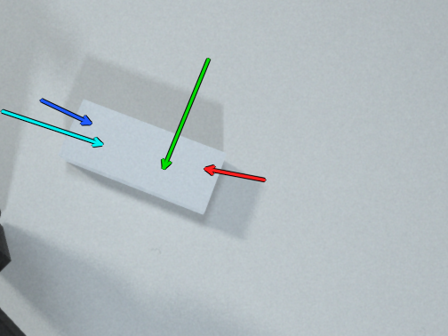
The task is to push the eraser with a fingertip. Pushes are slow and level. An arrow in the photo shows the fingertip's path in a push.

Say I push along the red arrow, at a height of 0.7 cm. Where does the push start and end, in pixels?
From (264, 179) to (206, 168)

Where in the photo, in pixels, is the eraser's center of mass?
(143, 157)

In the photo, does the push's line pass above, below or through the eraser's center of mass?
Through it

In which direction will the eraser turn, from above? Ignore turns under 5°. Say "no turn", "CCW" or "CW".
no turn
